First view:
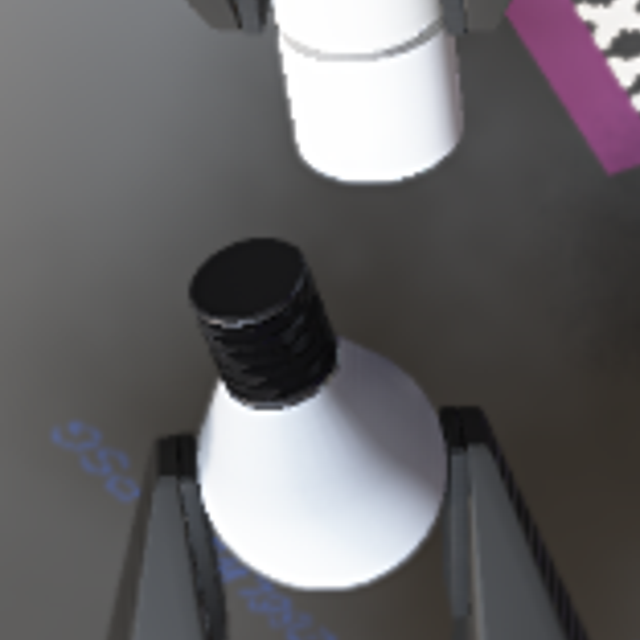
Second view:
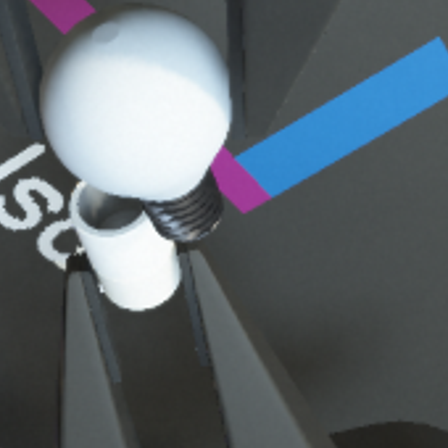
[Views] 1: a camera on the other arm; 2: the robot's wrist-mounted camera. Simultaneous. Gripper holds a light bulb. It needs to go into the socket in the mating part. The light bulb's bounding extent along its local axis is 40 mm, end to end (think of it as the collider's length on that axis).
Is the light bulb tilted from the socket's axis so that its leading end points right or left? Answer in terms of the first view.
left
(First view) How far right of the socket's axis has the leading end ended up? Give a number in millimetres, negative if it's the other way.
-15
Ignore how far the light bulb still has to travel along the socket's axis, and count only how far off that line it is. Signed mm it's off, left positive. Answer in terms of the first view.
15 mm
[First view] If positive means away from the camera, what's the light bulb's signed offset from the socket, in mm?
-8 mm
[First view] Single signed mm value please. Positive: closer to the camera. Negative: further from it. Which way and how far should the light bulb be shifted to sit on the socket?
-8
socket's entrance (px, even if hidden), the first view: (381, 133)
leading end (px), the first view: (246, 276)
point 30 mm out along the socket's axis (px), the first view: (416, 359)
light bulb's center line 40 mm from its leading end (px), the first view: (352, 535)
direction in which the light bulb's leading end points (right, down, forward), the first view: [-0.16, -0.82, -0.55]
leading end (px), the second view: (188, 212)
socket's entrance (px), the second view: (112, 200)
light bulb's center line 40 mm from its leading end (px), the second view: (106, 34)
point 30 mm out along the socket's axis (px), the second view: (68, 83)
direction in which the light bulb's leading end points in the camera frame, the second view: [0.20, 0.64, 0.74]
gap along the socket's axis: 8 mm
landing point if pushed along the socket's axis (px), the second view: (195, 238)
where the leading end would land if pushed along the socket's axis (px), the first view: (231, 213)
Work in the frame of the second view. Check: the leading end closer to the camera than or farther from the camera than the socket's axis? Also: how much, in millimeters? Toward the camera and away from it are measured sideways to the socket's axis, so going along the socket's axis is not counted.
closer, 13 mm
